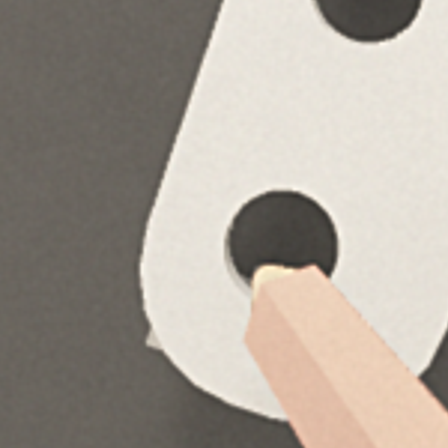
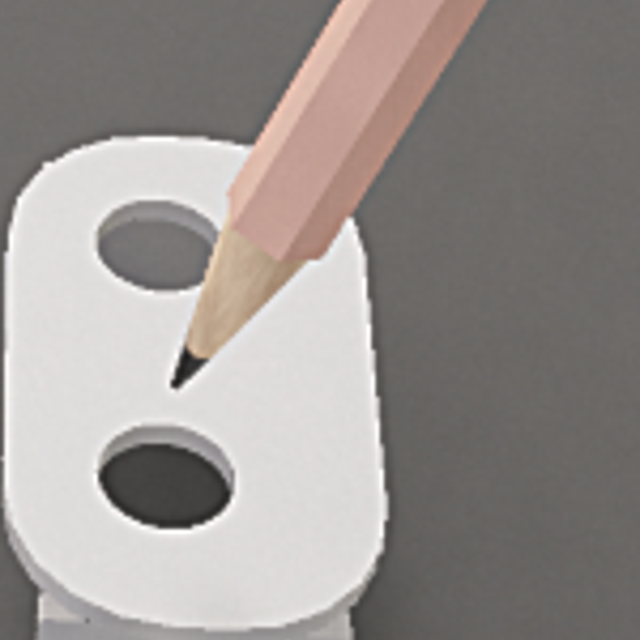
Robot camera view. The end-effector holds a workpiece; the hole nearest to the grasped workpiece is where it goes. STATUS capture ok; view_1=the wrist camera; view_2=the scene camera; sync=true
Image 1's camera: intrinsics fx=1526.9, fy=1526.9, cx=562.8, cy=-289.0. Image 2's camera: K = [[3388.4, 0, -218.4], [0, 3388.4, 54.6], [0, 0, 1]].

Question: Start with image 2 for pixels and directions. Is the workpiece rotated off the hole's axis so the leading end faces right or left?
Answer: left

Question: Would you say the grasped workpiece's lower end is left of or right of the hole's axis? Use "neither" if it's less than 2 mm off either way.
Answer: neither

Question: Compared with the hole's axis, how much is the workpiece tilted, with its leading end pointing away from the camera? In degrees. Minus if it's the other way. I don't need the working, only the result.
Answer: -10

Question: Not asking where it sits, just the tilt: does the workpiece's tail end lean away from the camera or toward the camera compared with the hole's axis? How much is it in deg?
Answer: away, 10°

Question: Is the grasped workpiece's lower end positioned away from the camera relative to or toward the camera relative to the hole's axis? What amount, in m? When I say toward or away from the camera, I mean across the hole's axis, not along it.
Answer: away, 0.0006 m

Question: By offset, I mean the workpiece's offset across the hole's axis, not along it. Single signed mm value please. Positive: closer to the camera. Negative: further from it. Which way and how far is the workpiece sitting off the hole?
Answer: -0.6

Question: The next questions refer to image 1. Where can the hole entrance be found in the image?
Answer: [281, 248]

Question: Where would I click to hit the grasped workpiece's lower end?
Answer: [259, 269]

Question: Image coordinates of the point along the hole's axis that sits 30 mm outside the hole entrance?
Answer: [219, 335]

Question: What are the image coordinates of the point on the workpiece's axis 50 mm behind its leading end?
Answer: [381, 436]

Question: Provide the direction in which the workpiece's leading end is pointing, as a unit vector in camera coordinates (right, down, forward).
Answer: [-0.36, 0.10, 0.93]

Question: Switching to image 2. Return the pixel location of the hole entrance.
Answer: [166, 475]

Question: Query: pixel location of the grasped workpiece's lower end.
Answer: [175, 386]

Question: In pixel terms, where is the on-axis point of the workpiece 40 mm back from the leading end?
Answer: [386, 45]

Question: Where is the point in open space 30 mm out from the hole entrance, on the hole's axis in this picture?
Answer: [203, 243]

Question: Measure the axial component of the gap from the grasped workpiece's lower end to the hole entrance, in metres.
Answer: 0.0113 m

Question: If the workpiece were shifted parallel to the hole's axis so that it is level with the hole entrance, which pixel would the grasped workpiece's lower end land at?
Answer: [162, 470]

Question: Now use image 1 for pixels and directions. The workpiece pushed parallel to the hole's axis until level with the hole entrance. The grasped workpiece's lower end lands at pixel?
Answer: [280, 241]
